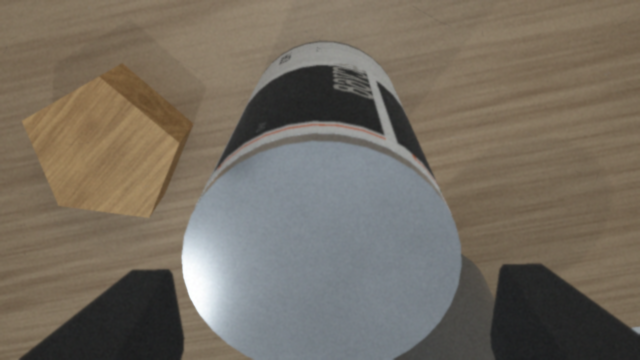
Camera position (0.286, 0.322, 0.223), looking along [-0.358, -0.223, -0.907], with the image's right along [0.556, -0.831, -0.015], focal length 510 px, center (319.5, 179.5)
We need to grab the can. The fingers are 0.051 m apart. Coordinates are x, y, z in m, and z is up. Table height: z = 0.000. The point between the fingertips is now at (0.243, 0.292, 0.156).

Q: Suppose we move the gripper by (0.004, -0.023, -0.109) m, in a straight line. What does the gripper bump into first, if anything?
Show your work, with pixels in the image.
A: Path of the gripper's tip: (335, 304) to (390, 133)
Height above the table: 0.156 m to 0.048 m
After 0.036 m, a finger hits the can at (253, 243).
Answer: The can

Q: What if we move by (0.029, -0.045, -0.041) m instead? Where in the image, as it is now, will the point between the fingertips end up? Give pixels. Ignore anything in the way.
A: (561, 198)

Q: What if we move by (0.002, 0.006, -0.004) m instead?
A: (313, 264)

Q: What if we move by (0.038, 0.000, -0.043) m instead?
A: (434, 54)

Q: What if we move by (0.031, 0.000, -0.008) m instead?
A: (448, 140)

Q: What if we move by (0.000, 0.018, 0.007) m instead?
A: (232, 281)

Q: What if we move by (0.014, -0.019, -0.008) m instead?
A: (466, 270)
